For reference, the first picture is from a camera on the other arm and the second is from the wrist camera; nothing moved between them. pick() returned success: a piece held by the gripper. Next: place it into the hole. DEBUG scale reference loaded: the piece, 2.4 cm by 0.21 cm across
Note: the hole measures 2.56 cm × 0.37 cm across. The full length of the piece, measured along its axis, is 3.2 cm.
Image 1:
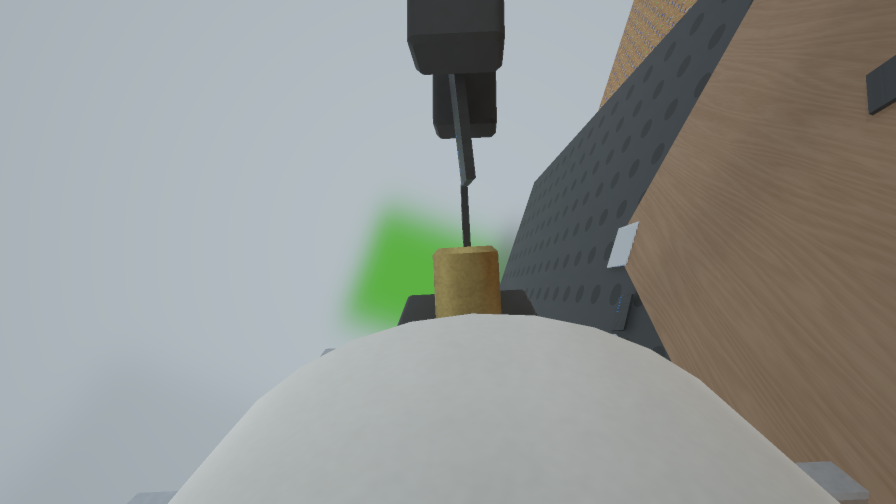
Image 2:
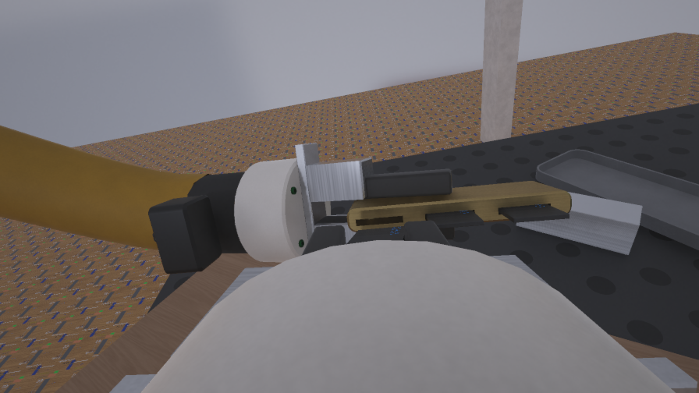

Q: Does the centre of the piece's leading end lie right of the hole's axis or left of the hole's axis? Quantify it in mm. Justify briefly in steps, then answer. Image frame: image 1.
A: Leading end at (467, 183), hole at (469, 247)
Gap along the axis ≈ 15.6 mm
Pushed straight in, it lands at (471, 247)
Its miss has a component of 2.3 px right
Scale that way ≈ 4.18 px/mm
Offset = 2.3 / 4.18 = 0.6 mm
Answer: 0.6 mm right
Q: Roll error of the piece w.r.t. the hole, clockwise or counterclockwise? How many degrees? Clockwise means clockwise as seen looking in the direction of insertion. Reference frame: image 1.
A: 2° counterclockwise
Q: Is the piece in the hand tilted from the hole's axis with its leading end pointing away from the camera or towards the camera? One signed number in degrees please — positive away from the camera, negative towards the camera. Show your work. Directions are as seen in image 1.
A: Leading end at (467, 183)
20 mm back along its center line: (458, 98)
If it were straight, that would be at (463, 100)
The difference has a component of 3.0 px towards the camera
At about 1.53 px/mm, that's 3.0 / 1.53 = 2.0 mm
Its rear end leans asin(2.0 / 20) = 6° that way, so its leading end points away from the camera
Answer: 6
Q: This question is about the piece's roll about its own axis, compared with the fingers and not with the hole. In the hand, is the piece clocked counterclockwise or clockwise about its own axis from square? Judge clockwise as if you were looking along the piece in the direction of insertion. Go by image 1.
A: Counterclockwise
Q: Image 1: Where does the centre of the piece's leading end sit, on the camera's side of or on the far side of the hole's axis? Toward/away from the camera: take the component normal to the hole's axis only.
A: Far side
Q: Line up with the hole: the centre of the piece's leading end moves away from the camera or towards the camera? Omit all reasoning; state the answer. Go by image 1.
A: Towards
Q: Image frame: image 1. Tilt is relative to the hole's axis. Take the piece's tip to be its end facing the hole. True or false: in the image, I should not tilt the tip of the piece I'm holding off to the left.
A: False
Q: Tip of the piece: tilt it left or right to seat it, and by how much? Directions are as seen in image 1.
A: Left by 3°
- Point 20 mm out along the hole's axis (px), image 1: (464, 163)
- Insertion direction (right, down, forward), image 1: [0.05, 1.00, -0.01]
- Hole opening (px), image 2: (379, 221)
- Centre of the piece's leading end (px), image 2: (382, 230)
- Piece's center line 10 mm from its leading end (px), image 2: (379, 234)
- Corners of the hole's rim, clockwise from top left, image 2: (355, 219), (402, 215), (403, 222), (356, 226)
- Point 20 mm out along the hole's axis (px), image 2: (377, 231)
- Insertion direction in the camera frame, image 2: [0.10, -0.18, 0.98]
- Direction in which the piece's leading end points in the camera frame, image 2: [0.21, -0.12, 0.97]
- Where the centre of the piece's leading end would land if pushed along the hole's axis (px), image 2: (382, 221)
